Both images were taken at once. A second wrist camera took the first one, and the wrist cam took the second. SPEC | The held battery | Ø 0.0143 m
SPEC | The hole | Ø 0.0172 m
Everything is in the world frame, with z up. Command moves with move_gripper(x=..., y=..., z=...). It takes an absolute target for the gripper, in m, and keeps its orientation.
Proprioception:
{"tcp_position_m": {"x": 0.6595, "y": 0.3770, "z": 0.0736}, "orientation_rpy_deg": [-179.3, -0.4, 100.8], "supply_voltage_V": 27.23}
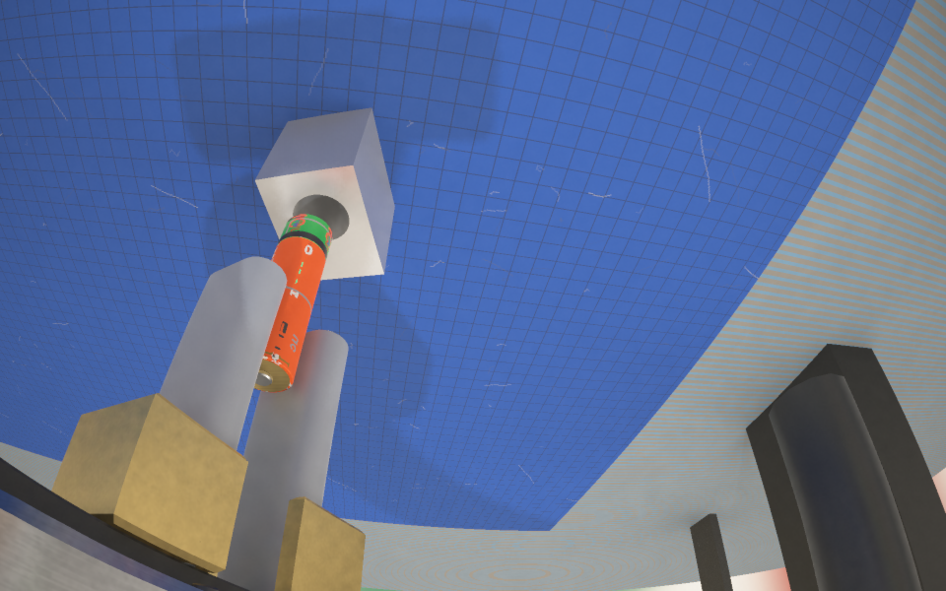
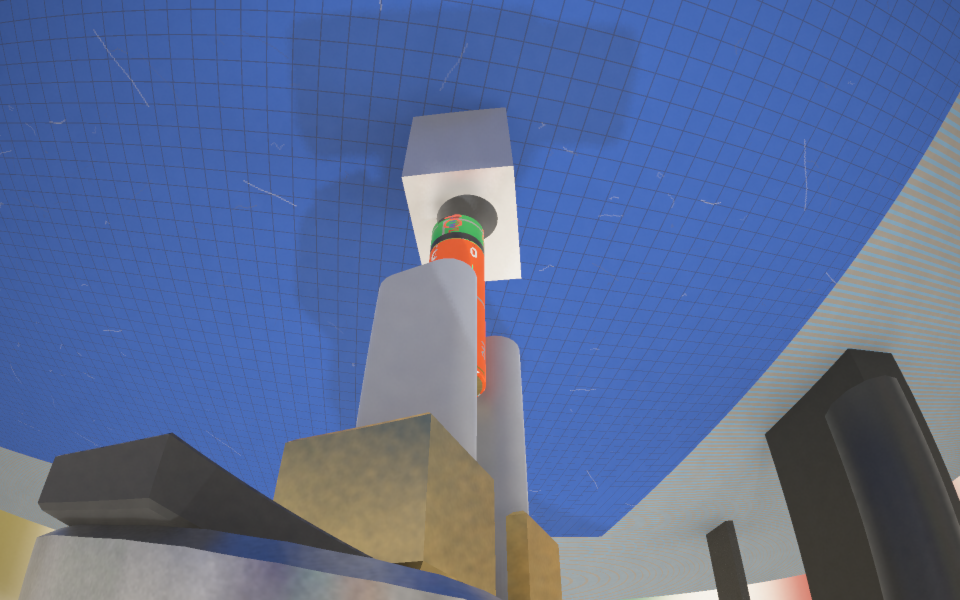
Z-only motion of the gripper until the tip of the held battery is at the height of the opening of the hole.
move_gripper(x=0.6595, y=0.3770, z=0.0676)
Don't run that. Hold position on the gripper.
move_gripper(x=0.6595, y=0.3770, z=0.0736)
